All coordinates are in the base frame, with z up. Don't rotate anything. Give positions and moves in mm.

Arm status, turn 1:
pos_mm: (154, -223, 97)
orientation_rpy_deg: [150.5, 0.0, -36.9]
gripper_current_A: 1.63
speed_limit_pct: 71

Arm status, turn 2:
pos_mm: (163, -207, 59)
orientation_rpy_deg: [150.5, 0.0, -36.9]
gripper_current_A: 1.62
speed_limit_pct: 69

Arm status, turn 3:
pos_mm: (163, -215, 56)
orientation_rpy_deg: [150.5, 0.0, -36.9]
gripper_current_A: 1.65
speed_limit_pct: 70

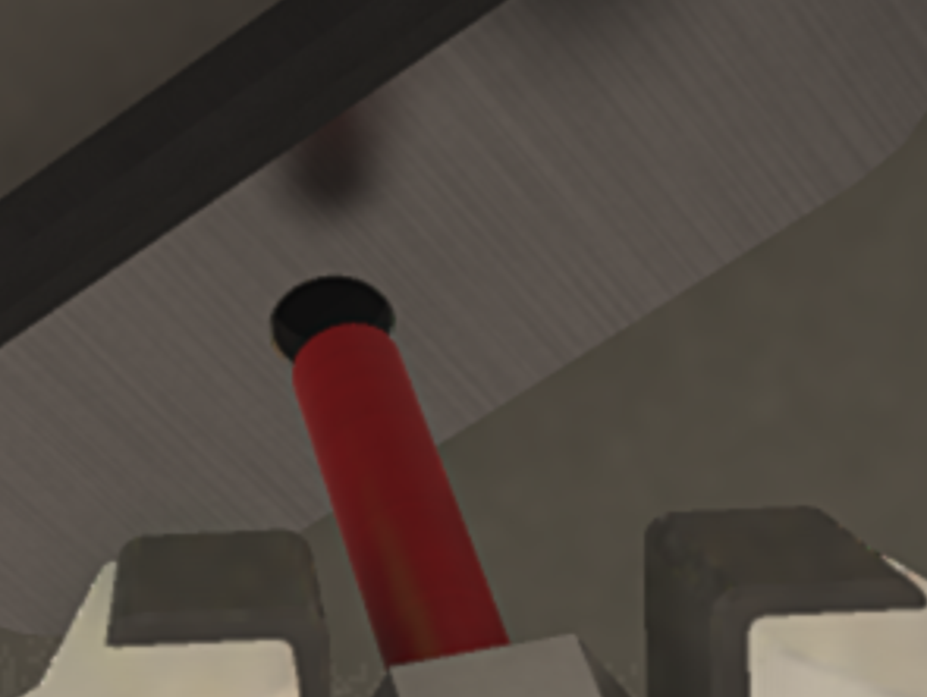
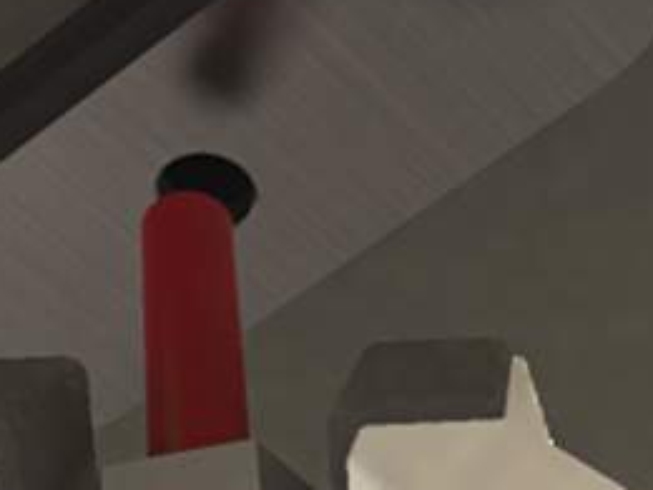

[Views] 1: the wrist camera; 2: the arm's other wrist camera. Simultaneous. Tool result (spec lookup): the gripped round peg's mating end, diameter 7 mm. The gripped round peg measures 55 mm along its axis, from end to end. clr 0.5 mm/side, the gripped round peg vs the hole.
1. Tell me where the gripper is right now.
(163, -215, 56)

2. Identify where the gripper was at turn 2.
(163, -207, 59)

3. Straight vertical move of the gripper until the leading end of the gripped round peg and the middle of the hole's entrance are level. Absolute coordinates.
(163, -215, 46)

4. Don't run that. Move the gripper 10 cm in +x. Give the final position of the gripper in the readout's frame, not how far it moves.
(263, -215, 56)
